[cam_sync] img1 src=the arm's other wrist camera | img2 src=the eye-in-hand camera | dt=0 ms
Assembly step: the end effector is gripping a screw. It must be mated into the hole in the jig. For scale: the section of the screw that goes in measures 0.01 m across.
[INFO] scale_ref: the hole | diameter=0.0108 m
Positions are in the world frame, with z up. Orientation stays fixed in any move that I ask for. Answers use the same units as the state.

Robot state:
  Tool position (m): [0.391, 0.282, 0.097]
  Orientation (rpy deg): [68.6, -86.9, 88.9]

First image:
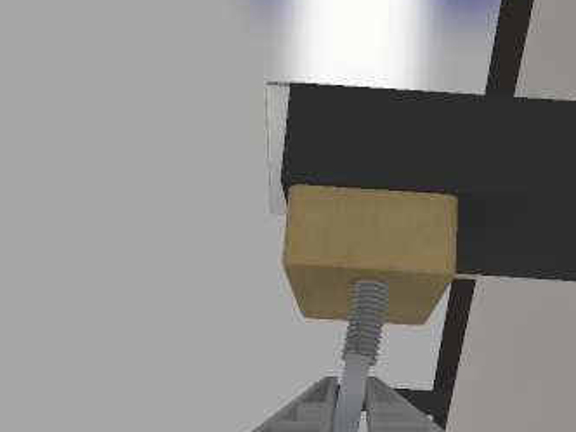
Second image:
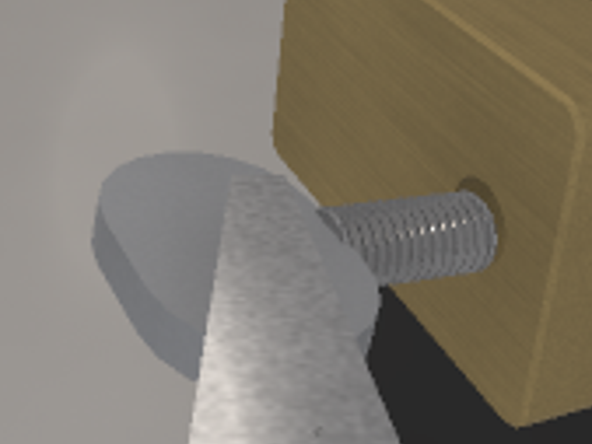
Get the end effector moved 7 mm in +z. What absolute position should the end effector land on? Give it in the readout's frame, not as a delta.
[0.391, 0.282, 0.104]
